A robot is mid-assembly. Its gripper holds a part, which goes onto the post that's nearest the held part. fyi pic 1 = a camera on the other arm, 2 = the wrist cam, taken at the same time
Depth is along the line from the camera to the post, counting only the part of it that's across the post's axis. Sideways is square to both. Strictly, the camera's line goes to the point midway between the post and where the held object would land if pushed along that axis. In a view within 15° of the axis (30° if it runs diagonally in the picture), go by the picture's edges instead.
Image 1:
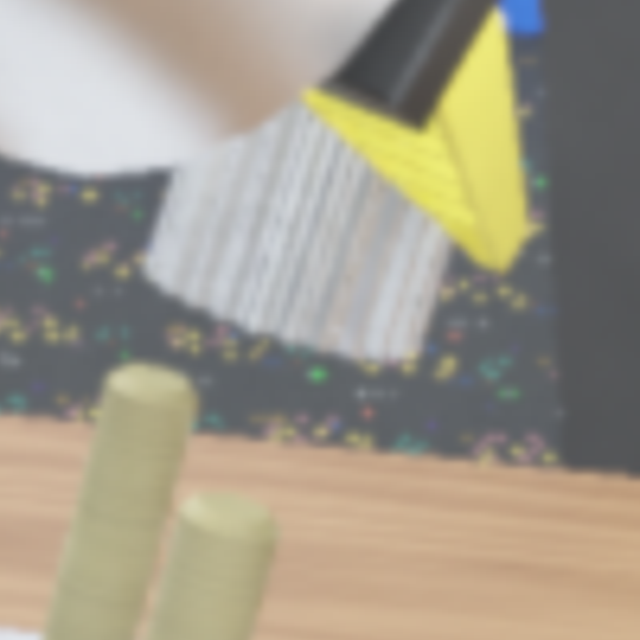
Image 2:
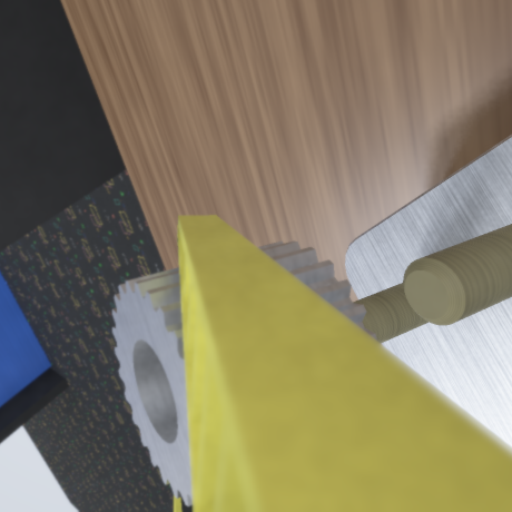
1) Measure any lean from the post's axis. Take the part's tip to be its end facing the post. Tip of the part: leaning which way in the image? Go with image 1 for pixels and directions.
Left

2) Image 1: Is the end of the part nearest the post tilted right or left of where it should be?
left

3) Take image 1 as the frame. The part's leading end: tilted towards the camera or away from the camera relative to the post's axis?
towards

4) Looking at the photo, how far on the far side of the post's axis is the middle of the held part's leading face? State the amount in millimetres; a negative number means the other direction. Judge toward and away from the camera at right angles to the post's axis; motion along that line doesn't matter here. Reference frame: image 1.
3.3
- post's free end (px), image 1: [233, 505]
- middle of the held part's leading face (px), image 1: [282, 308]
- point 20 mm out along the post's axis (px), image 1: [285, 312]
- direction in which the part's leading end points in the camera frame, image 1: [-0.31, 0.94, 0.15]
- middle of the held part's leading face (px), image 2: [306, 340]
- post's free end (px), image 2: [425, 294]
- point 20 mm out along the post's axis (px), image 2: [317, 339]
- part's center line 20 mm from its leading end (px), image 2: [173, 384]
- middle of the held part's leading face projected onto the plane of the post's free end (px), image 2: [408, 298]
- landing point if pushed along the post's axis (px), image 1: [232, 494]
